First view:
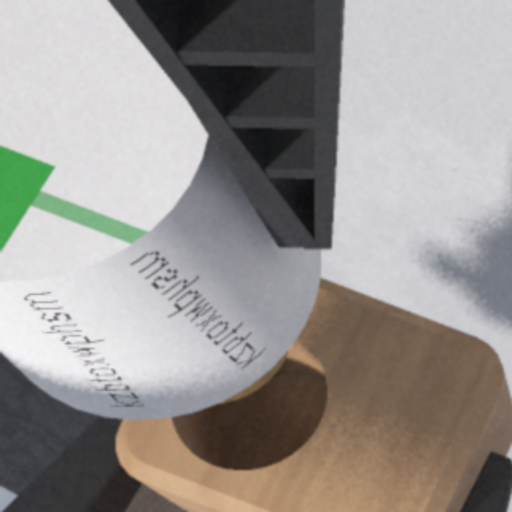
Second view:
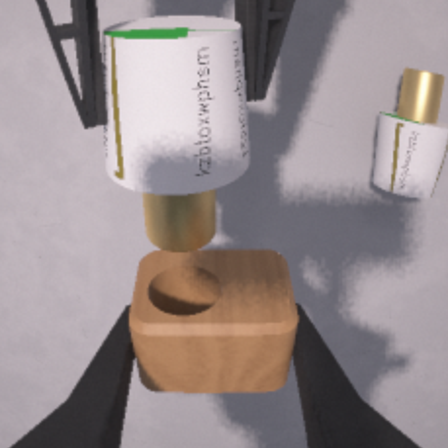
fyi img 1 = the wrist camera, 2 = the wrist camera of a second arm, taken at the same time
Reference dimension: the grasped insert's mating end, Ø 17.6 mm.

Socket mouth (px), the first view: (249, 397)
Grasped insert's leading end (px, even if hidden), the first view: (218, 336)
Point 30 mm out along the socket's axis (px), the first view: (173, 316)
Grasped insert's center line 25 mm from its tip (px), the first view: (143, 251)
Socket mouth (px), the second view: (184, 289)
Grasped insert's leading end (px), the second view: (181, 232)
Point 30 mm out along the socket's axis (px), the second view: (179, 192)
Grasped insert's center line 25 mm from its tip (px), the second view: (176, 140)
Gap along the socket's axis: 0.0170 m
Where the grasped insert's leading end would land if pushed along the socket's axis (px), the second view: (184, 283)
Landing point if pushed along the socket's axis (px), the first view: (257, 380)

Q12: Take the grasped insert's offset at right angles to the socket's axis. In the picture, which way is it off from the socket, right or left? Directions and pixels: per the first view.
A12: right

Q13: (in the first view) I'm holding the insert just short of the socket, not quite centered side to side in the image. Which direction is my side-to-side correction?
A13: Leftward.

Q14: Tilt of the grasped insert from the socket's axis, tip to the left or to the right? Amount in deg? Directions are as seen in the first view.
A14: 0°

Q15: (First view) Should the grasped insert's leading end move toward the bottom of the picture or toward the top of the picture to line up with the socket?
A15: Down

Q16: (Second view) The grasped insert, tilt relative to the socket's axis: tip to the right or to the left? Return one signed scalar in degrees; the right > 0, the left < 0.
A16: 0
